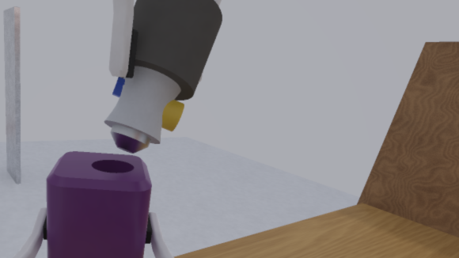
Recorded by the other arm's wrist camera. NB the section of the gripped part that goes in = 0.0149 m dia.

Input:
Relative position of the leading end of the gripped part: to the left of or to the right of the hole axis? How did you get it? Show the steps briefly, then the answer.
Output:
Tip at (125, 150), hole at (112, 166)
Gap along the axis ≈ 5.6 mm
Pushed straight in, it lands at (123, 164)
Its miss has a component of 11.1 px to the right
Scale that way ≈ 2.73 px/mm
Offset = 11.1 / 2.73 = 4.1 mm
So: Right
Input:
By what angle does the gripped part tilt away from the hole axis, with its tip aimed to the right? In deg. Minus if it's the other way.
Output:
-17
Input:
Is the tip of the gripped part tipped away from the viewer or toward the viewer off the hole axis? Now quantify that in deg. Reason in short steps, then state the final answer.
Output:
If it were straight, the gripped part would be seen about 75° from end-on
It's seen about 95° from end-on
Its back end leans 95 - 75 = 20° away from the viewer, so its tip points toward the viewer
So: Toward, 20°
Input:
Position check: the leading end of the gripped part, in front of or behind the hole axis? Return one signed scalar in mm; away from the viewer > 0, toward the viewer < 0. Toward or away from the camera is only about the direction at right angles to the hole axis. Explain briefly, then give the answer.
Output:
Tip at (125, 150), hole at (112, 166)
Gap along the axis ≈ 5.6 mm
Pushed straight in, it lands at (123, 164)
Its miss has a component of 1.9 px away from the viewer
Scale that way ≈ 0.83 px/mm
Offset = 1.9 / 0.83 = 2.3 mm
So: 2.3
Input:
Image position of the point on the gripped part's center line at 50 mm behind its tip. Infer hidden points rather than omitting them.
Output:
(175, 20)
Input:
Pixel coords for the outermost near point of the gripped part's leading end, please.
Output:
(126, 149)
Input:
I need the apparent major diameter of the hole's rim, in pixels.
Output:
43 px
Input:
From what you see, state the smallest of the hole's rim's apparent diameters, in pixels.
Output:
13 px
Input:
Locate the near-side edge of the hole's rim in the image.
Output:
(111, 172)
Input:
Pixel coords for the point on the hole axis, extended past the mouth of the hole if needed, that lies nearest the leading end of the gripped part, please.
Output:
(113, 151)
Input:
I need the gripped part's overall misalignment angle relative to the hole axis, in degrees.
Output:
26°
